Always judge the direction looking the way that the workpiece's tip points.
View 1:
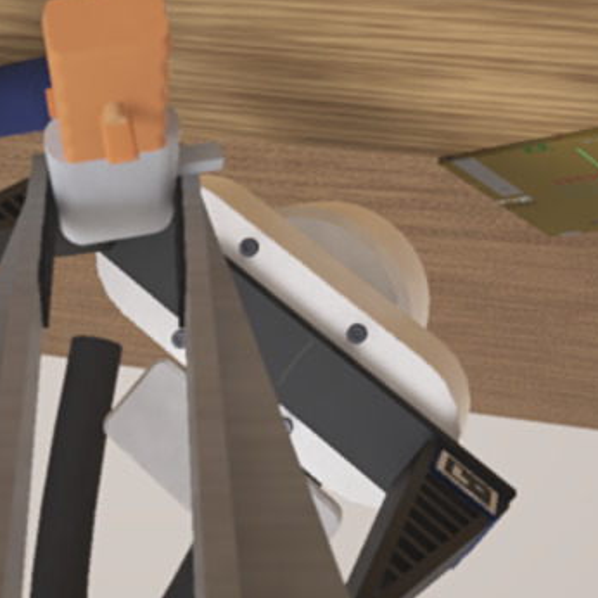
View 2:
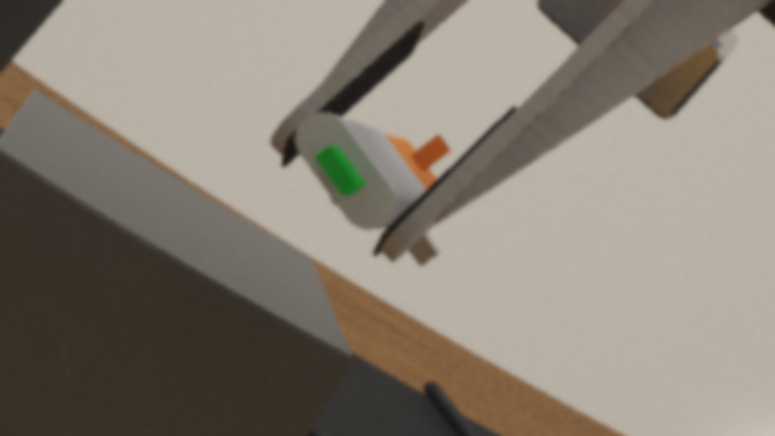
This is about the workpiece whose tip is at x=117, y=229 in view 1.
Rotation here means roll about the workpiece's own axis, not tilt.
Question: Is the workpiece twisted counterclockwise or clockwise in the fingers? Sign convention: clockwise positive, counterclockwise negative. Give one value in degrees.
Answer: -10
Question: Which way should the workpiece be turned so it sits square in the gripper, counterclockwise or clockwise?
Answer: Clockwise
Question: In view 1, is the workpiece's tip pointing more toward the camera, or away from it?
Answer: Away
